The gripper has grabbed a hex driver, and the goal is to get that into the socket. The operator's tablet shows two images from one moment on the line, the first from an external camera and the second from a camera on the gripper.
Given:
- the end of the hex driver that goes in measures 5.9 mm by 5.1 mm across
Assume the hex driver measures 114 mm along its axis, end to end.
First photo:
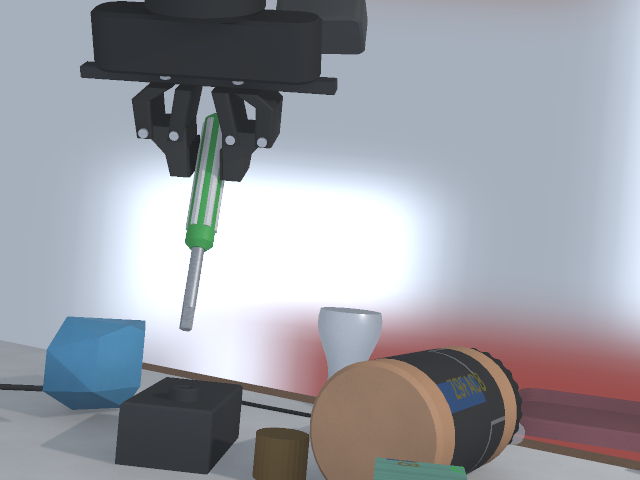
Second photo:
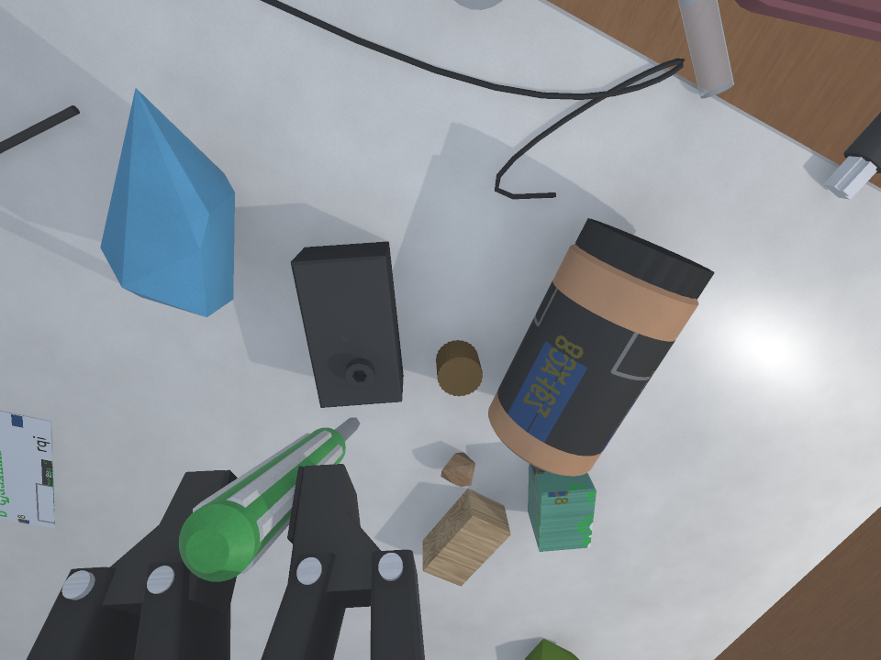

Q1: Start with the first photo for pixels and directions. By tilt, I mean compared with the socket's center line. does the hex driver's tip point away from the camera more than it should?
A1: no

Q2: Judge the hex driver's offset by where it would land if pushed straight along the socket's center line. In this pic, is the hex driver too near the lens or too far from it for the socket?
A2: Too near

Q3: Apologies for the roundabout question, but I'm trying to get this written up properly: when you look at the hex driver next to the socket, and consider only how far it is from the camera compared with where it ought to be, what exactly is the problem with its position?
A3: It's too close to the camera

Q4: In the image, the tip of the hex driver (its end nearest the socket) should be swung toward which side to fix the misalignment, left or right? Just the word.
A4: right

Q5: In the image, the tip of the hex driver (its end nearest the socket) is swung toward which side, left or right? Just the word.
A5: left

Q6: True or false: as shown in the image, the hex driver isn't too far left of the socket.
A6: False

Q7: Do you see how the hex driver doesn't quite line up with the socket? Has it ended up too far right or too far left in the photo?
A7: It's ended up too far left.
